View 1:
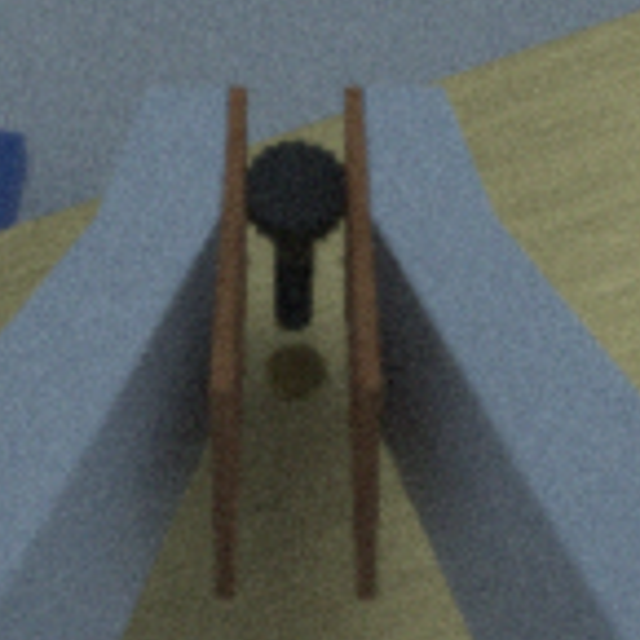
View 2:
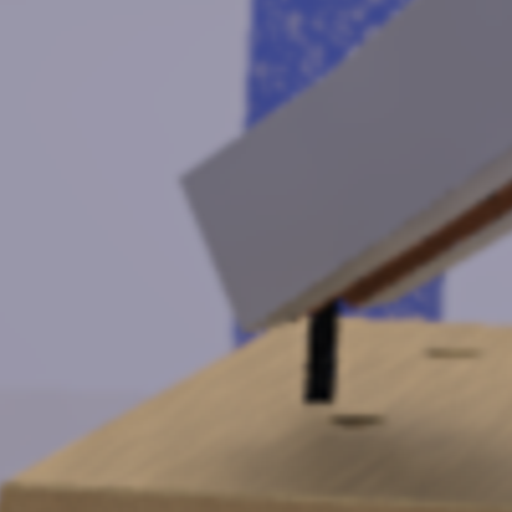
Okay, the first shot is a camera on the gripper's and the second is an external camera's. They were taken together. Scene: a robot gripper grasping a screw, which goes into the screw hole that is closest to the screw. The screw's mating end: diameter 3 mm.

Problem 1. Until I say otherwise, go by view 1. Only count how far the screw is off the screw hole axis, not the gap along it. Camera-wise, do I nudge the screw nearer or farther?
nearer
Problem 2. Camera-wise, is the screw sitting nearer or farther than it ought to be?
farther
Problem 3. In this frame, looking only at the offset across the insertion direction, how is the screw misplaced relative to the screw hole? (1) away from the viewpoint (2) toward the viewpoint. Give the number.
1
